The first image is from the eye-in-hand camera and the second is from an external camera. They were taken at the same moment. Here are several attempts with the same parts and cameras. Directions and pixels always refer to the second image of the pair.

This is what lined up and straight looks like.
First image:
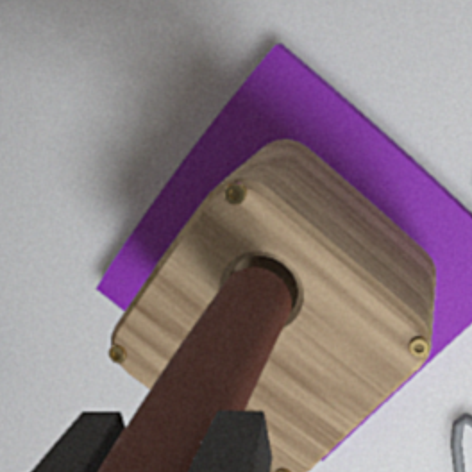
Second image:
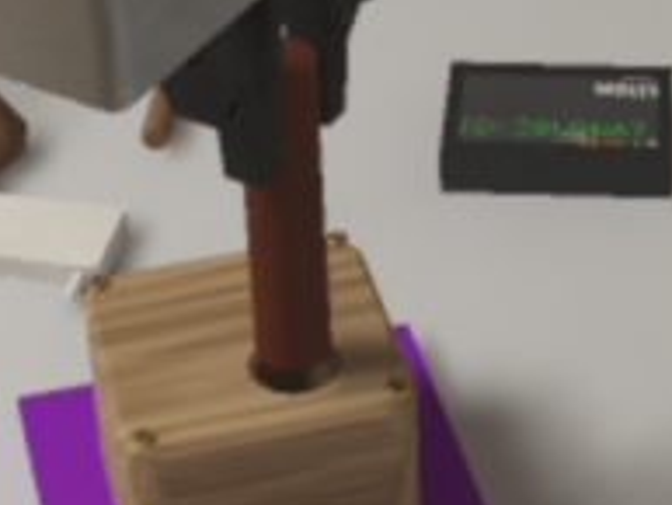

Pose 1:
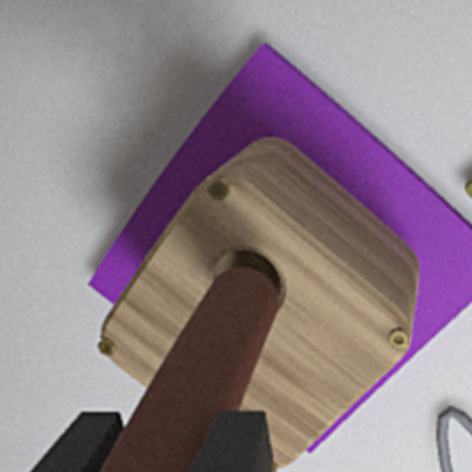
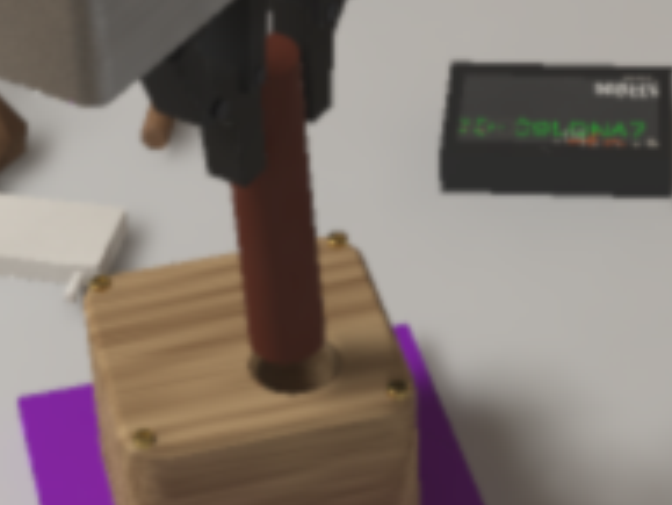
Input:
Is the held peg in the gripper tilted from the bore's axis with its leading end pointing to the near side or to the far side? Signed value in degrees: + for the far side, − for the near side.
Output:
2

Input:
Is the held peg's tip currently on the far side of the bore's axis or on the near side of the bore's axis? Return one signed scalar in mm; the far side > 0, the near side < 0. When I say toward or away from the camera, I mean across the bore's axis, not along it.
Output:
-1.9

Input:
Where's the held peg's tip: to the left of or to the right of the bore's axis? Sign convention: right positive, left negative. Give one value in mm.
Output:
-1.4
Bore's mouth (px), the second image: [294, 363]
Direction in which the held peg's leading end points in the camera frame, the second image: [0.06, 0.80, 0.59]

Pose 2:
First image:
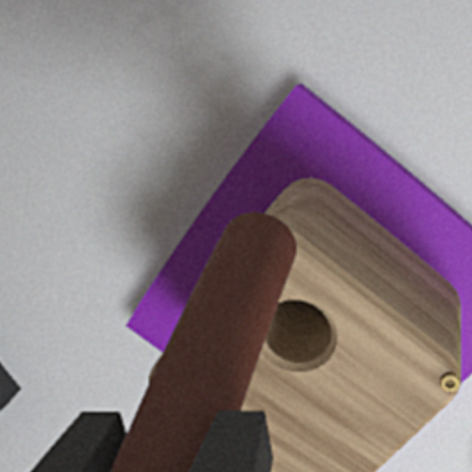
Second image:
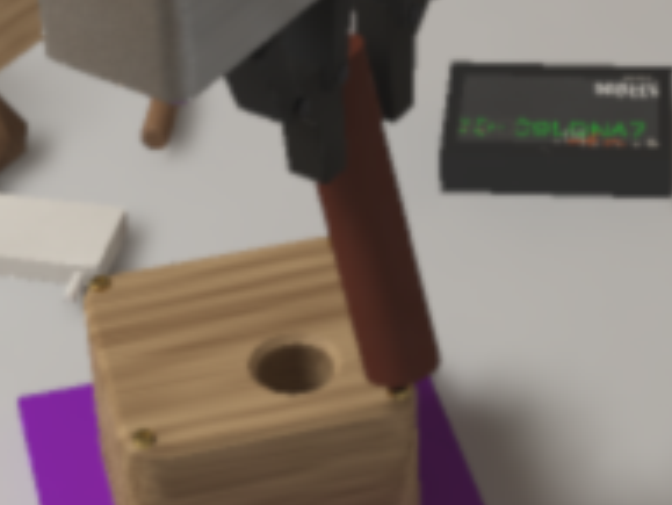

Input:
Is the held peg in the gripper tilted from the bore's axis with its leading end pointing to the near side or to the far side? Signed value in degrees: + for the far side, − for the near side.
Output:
-11

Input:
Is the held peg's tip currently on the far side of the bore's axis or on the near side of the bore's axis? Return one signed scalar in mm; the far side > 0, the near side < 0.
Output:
-13.7

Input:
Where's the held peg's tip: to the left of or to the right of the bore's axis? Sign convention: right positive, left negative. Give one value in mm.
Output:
26.2
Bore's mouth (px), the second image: [294, 363]
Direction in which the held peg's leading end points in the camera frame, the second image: [0.22, 0.89, 0.39]
